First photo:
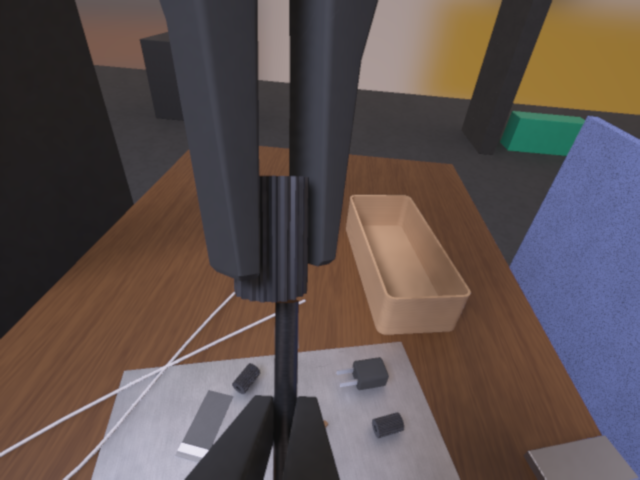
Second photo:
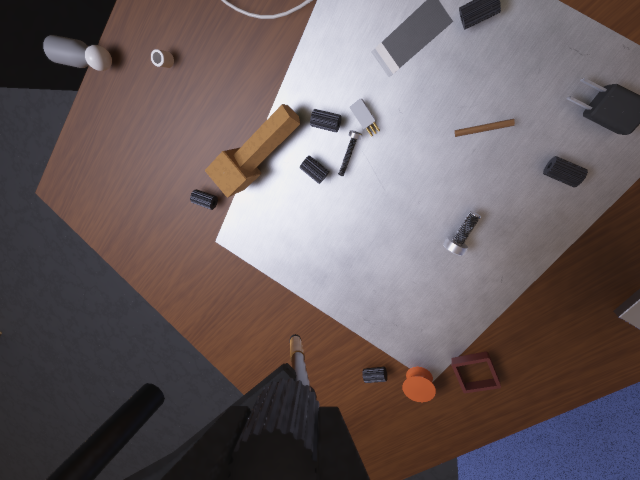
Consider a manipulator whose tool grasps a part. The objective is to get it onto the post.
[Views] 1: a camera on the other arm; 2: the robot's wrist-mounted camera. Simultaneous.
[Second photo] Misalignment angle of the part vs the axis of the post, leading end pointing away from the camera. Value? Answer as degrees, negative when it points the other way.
-6

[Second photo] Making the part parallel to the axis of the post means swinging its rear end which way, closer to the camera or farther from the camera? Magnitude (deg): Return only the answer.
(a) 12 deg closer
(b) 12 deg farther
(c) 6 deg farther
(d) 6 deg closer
d

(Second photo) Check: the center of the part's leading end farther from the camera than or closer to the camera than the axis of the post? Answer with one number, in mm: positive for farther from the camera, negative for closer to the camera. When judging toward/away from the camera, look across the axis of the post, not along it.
-1

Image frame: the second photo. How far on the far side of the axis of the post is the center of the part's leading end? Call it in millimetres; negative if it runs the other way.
-1

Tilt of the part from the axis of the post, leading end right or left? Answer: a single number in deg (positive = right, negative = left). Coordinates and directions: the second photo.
6

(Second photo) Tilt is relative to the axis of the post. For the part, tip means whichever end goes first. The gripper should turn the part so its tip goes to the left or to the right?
So the tip goes to the left.
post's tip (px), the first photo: (287, 300)
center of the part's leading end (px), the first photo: (271, 290)
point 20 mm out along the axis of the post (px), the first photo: (288, 207)
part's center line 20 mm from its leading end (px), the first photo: (271, 193)
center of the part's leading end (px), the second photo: (287, 410)
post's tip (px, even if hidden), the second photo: (304, 407)
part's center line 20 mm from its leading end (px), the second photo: (275, 463)
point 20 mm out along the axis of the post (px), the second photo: (308, 444)
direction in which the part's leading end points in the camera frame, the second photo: [0.01, 0.04, 1.00]
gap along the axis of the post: 2 mm
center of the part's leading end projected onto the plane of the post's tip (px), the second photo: (287, 407)
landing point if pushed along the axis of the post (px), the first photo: (271, 302)

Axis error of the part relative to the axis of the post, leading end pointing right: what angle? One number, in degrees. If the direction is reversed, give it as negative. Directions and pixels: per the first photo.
1

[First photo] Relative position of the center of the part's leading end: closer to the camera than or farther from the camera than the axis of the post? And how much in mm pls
closer, 2 mm

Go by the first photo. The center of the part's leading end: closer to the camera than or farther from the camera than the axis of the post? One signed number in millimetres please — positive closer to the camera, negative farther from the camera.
2
